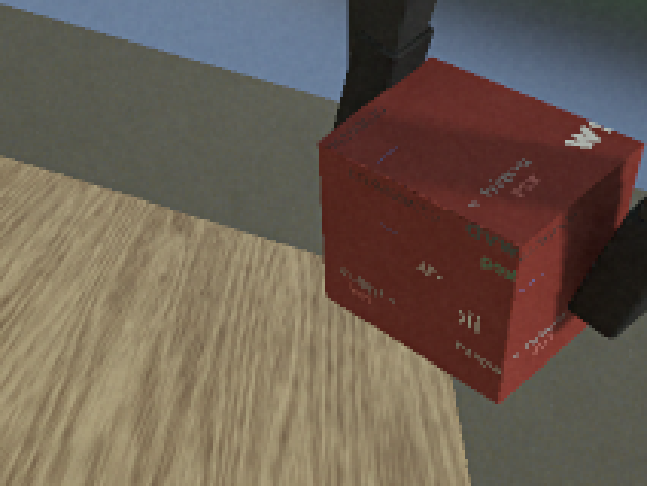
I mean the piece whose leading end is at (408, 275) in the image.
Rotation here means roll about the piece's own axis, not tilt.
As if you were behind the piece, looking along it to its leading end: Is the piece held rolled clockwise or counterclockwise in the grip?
clockwise
